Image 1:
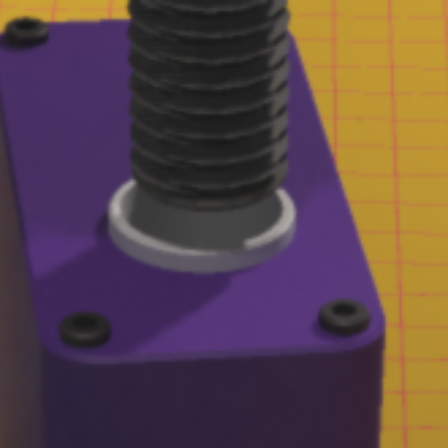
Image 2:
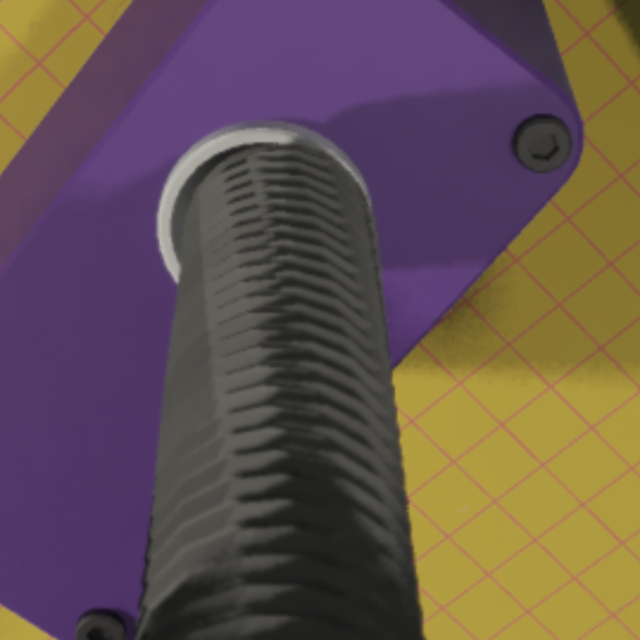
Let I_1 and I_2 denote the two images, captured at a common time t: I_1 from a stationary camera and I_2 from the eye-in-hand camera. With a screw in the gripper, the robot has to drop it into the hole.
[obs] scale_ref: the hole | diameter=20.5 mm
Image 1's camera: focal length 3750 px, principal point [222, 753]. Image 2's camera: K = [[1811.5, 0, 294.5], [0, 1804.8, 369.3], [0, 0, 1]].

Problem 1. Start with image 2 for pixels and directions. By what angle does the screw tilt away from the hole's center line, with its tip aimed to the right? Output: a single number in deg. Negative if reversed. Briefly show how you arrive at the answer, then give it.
Tip at [280, 228]
50 mm back along its center line: [280, 464]
If it were straight, that would be at [256, 471]
The difference has a component of 22.3 px to the right
At about 12.59 px/mm, that's 22.3 / 12.59 = 1.8 mm
Its tail end leans asin(1.8 / 50) = 2° that way, so its tip points to the left
Answer: -2
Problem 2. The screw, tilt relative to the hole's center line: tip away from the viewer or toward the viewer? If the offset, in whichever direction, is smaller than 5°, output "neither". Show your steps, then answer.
Tip at [280, 228]
50 mm back along its center line: [280, 464]
If it were straight, that would be at [256, 471]
The difference has a component of 9.2 px toward the viewer
At about 10.83 px/mm, that's 9.2 / 10.83 = 0.8 mm
Its tail end leans asin(0.8 / 50) = 1° that way, so its tip points away from the viewer
Answer: neither
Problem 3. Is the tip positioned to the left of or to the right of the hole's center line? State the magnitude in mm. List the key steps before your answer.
Tip at [280, 228], hole at [265, 231]
Gap along the axis ≈ 6.4 mm
Pushed straight in, it lands at [282, 205]
Its miss has a component of 14.7 px to the right
Scale that way ≈ 9.3 px/mm
Offset = 14.7 / 9.3 = 1.6 mm
Answer: right, 1.6 mm
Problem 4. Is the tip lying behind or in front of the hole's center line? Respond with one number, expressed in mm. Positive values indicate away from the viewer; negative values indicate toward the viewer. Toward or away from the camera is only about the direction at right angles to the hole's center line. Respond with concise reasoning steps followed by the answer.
Image 2: tip at [280, 228], hole at [265, 231]
Image 1: tip at [209, 174], hole at [201, 207]
Let g be the gap along the axis, d the offset away from image 2's camera, and s the offset to the right in image 2
s ≈ 1.6 mm
In image 2 it looks -0.5 mm out along the axis: 0.39 g + 0.92 d - 0.01 s = -0.5
In image 1 it looks 4.0 mm out along the axis: 0.88 g + 0.36 d - 0.3 s = 4.0
Solving: g = 6.4 mm, d = -3.2 mm
Answer: -3.2
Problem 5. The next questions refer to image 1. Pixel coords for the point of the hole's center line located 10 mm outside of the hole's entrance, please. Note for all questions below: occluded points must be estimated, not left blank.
[202, 134]
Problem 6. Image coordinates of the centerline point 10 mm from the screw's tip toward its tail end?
[209, 102]
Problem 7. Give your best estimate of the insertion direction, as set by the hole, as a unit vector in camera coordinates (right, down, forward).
[-0.02, 0.80, 0.59]
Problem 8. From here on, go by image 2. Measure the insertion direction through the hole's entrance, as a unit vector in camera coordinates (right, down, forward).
[0.03, -0.46, 0.89]
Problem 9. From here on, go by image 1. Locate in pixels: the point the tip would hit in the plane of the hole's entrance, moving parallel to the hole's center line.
[208, 220]
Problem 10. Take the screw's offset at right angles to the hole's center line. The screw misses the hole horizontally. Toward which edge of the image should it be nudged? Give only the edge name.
left
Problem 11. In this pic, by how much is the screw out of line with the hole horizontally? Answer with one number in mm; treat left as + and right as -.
-0.9 mm
